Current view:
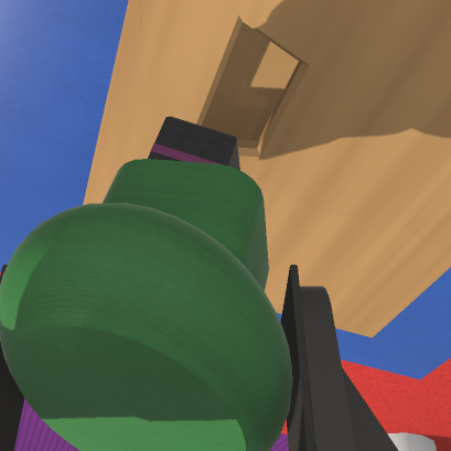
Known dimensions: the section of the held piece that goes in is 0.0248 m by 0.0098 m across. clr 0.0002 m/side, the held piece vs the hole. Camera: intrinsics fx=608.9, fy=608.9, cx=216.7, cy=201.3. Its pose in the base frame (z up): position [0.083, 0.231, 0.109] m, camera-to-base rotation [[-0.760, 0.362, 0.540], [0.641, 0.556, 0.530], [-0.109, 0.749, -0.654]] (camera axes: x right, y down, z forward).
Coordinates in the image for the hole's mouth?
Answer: (246, 103)
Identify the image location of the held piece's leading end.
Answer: (211, 179)
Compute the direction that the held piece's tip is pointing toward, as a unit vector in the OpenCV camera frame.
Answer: [0.22, -0.72, 0.66]
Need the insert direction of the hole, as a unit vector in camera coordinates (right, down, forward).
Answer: [0.11, -0.75, 0.65]
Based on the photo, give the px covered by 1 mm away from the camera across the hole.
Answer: 5.0
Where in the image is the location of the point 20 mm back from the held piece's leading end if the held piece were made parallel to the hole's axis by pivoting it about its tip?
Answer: (194, 289)
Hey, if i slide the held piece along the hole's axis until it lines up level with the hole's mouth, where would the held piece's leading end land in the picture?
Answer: (219, 132)
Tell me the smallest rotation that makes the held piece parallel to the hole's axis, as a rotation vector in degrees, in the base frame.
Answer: [-5, -4, 0]
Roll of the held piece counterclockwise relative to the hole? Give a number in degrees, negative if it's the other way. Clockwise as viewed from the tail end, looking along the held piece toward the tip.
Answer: 24
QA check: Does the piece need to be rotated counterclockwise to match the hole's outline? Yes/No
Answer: No
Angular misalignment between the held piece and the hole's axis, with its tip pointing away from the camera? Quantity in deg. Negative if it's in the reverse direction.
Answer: 1
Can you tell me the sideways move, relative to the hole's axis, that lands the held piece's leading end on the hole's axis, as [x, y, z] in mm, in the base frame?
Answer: [-7.5, -2.3, 0.0]
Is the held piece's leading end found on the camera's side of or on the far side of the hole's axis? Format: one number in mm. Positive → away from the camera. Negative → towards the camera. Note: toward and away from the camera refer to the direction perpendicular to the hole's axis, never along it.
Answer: 7
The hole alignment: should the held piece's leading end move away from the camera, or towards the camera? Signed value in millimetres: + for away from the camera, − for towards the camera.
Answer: -7
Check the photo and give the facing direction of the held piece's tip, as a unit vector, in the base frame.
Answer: [-0.07, 0.10, -0.99]
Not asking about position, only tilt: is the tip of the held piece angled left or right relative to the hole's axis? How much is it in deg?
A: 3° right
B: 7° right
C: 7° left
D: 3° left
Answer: B
